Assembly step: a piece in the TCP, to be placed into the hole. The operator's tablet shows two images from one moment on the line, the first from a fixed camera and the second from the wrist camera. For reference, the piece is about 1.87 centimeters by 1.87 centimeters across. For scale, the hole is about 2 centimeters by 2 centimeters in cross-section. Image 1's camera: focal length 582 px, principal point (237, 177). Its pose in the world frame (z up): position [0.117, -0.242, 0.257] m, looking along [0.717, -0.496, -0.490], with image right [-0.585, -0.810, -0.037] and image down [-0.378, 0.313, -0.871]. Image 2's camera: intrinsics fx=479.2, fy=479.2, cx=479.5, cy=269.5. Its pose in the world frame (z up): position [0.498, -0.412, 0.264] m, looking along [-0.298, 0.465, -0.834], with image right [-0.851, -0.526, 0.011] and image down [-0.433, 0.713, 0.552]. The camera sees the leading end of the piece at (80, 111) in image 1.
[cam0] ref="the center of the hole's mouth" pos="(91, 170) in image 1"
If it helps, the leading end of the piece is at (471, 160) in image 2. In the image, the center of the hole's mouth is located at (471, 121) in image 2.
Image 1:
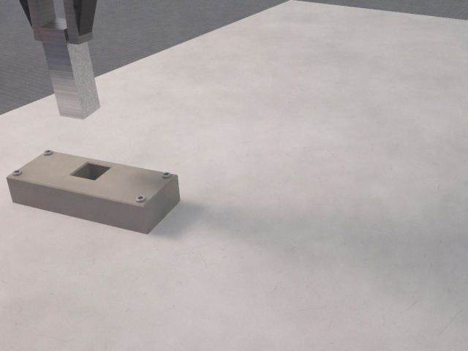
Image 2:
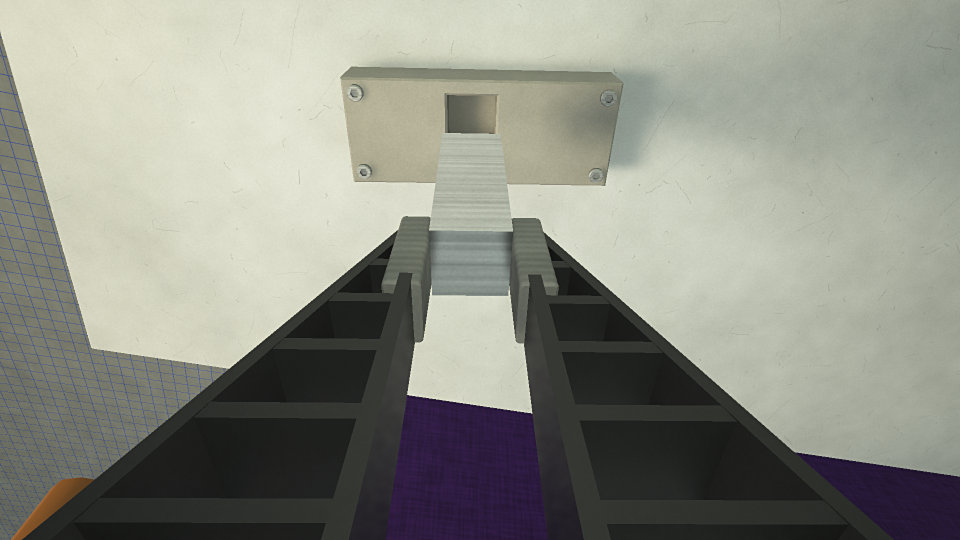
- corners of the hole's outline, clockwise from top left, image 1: (70, 174), (88, 161), (111, 166), (94, 179)
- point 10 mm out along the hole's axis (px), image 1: (88, 157)
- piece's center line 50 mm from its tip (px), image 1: (64, 37)
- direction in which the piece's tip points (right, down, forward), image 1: [0.06, 0.84, 0.53]
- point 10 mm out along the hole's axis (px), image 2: (471, 128)
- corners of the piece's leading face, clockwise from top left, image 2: (442, 132), (500, 133), (498, 186), (443, 185)
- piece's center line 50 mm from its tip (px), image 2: (470, 244)
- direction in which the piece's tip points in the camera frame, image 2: [-0.01, -0.60, 0.80]
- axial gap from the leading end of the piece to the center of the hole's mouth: 44.2 mm
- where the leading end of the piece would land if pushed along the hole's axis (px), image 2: (471, 121)
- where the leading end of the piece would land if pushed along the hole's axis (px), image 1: (91, 170)
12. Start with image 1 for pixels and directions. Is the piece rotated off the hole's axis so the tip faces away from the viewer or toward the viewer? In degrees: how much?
away, 2 degrees
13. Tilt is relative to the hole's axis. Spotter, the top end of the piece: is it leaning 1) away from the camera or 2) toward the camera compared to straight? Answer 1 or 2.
2
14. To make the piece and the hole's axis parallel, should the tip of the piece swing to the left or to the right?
left
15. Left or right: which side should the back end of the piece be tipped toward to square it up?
Right
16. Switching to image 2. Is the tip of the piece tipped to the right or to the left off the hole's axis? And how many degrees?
0 degrees
